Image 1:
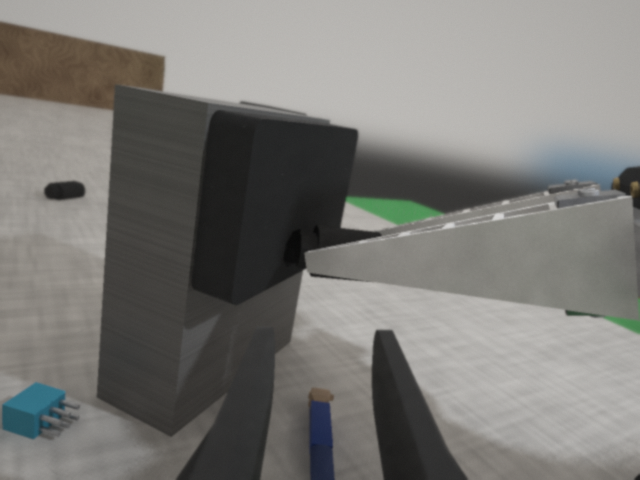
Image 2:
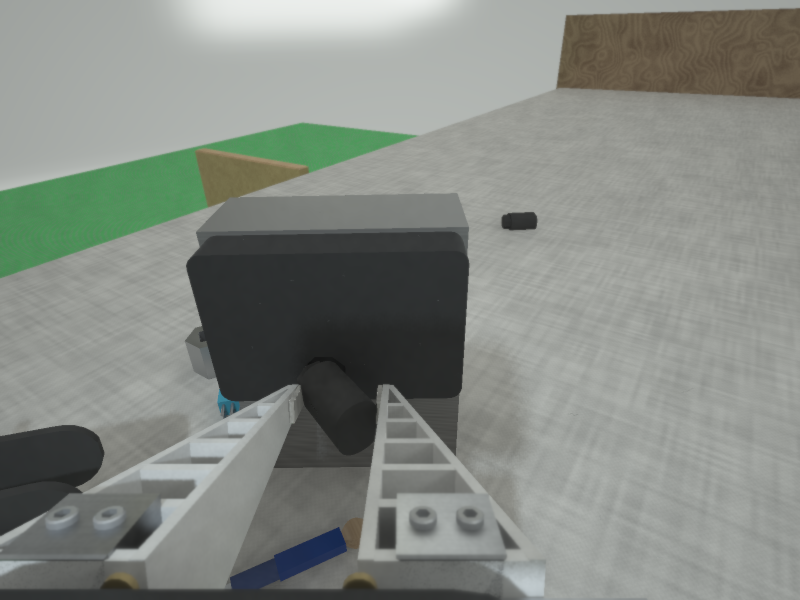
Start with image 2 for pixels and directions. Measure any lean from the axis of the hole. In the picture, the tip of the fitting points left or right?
left
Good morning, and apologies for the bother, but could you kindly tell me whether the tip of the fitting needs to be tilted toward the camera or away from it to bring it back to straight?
Toward
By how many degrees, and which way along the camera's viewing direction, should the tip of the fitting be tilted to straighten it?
12.0° toward the camera
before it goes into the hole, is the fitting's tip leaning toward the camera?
no
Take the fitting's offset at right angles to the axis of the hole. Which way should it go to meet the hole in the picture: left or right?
Right
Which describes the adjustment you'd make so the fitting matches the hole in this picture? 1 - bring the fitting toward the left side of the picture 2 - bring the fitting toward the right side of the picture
2
